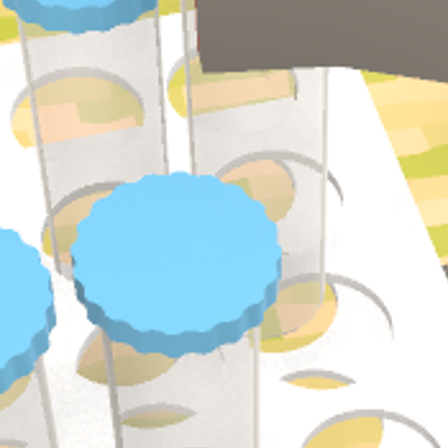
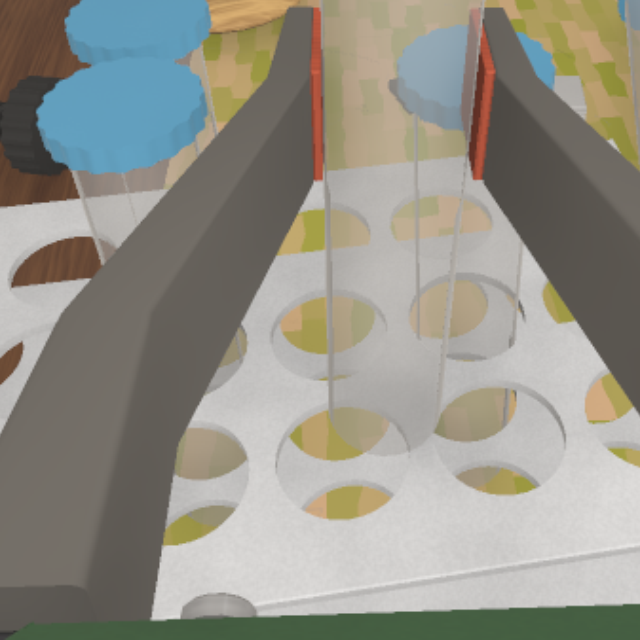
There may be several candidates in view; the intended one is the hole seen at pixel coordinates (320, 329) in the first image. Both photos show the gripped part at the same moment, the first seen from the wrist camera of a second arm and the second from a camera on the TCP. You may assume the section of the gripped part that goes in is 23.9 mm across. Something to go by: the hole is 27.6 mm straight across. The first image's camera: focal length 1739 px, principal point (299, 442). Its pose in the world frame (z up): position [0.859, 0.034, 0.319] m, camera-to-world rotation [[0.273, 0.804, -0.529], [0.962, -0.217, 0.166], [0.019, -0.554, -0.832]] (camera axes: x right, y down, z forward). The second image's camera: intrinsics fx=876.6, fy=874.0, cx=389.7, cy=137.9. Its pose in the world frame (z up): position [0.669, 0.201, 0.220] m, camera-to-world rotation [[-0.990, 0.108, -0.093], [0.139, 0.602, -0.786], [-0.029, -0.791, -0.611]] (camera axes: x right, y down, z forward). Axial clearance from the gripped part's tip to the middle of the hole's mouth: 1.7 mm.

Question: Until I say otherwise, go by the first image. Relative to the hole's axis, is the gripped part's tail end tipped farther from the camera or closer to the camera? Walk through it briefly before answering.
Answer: If it were straight, the gripped part would be seen about 39° from end-on
It's seen about 42° from end-on
Its tail end leans 42 - 39 = 3° farther from the camera, so its leading end points closer to the camera
So: farther
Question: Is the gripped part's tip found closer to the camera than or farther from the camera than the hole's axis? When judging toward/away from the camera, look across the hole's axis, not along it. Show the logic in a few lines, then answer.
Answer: The first image: leading end at (261, 293), hole at (320, 329)
The second image: leading end at (384, 408), hole at (342, 456)
Let g be the gap along the axis, d the offset away from the first image's camera, and s the offset to the right in the first image
s ≈ -11.3 mm
In the first image it looks 6.3 mm out along the axis: 0.61 g + 0.79 d + 0.02 s = 6.3
In the second image it looks 9.9 mm across the axis (right is positive): 0.96 d - 0.29 s = 9.9
Solving: g = 1.8 mm, d = 6.9 mm
So: farther
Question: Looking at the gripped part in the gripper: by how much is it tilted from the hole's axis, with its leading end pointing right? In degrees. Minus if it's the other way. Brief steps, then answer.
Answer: Leading end at (261, 293)
50 mm back along its center line: (257, 92)
If it were straight, that would be at (261, 104)
The difference has a component of 4.6 px left
At about 5.99 px/mm, that's 4.6 / 5.99 = 0.8 mm
Its tail end leans asin(0.8 / 50) = 1° that way, so its leading end points right
So: 1
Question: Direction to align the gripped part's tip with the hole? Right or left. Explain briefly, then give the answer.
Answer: Leading end at (261, 293), hole at (320, 329)
Gap along the axis ≈ 1.7 mm
Pushed straight in, it lands at (261, 299)
Its miss has a component of 59.4 px left
Scale that way ≈ 5.26 px/mm
Offset = 59.4 / 5.26 = 11.3 mm
So: right
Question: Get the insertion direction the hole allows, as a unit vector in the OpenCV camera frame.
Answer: [-0.02, 0.55, 0.83]
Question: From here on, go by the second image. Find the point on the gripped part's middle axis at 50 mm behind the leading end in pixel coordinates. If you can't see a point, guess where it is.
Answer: (391, 239)
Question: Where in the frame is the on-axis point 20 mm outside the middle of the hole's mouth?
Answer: (336, 397)
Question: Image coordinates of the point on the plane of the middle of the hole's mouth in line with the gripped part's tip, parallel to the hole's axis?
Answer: (384, 413)
